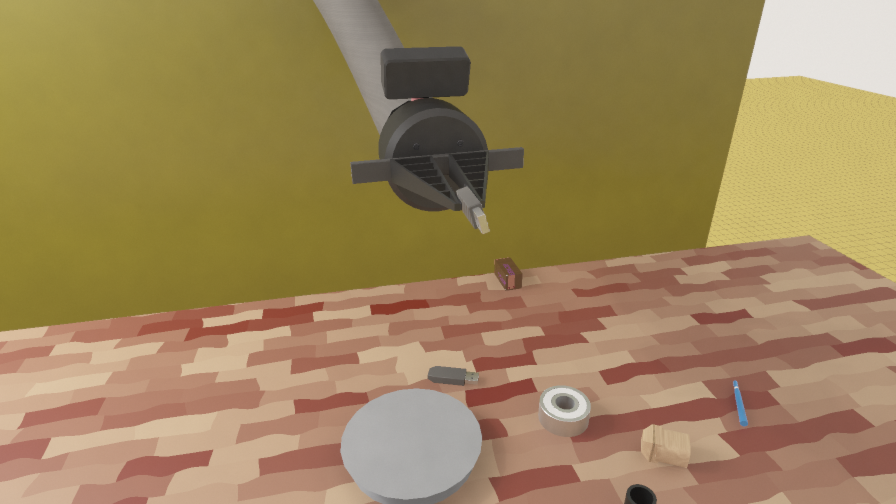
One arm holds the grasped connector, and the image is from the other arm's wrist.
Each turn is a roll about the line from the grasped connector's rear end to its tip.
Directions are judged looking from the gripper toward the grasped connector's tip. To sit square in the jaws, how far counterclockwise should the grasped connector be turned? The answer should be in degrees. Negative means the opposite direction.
16.0

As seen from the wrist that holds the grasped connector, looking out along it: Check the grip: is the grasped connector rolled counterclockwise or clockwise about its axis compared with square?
Clockwise

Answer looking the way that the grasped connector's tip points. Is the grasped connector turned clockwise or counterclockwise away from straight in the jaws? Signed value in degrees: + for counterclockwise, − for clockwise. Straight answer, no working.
-16.0
